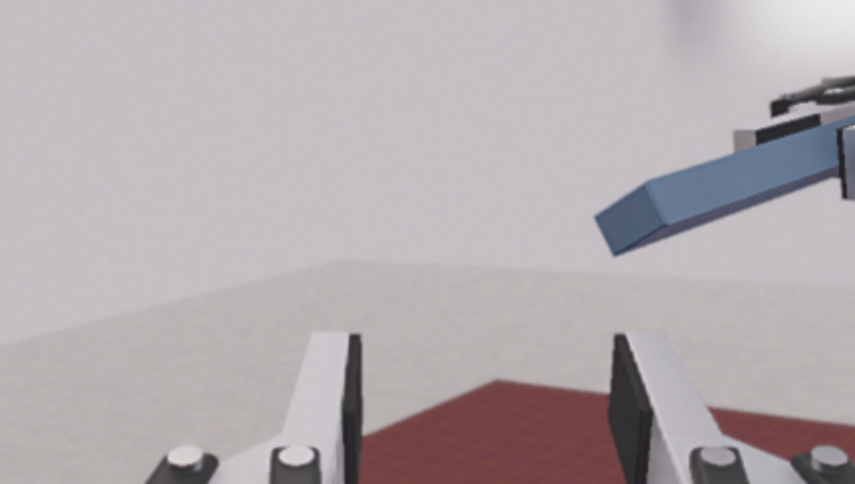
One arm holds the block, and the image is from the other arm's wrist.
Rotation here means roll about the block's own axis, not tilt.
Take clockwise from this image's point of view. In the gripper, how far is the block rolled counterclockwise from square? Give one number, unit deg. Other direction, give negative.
27

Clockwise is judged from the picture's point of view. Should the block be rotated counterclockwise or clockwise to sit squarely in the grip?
clockwise

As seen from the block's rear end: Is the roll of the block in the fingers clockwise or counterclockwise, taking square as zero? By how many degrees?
27 deg clockwise

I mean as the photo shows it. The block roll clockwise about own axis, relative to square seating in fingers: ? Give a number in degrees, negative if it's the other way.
-27
